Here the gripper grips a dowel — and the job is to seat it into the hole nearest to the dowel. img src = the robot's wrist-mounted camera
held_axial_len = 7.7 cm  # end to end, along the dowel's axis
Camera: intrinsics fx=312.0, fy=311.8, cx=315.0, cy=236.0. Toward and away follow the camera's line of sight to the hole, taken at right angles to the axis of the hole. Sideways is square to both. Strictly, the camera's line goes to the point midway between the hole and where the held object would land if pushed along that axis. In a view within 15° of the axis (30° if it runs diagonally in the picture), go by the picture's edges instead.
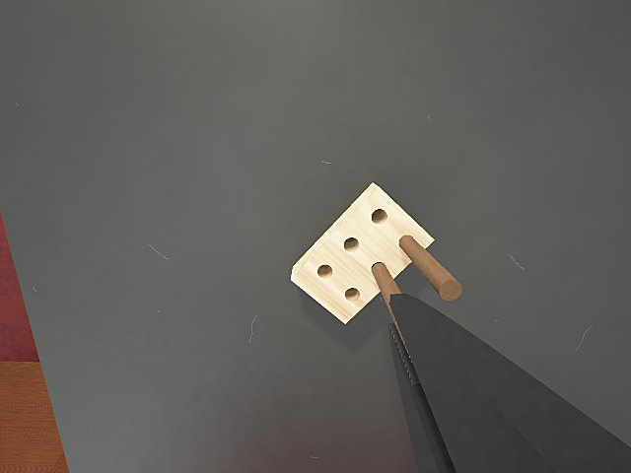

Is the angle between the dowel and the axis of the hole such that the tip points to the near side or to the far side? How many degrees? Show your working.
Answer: Tip at (379, 270)
20 mm back along its center line: (387, 285)
If it were straight, that would be at (387, 285)
The difference has a component of 0.3 px to the near side
At about 1.79 px/mm, that's 0.3 / 1.79 = 0.2 mm
Its back end leans asin(0.2 / 20) = 1° that way, so its tip points to the far side
Answer: 1 degree to the far side
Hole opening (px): (378, 269)
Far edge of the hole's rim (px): (381, 275)
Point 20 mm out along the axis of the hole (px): (386, 284)
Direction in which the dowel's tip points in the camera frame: [0.00, -0.28, 0.96]
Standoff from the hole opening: 1.2 mm
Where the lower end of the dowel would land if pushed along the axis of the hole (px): (378, 269)
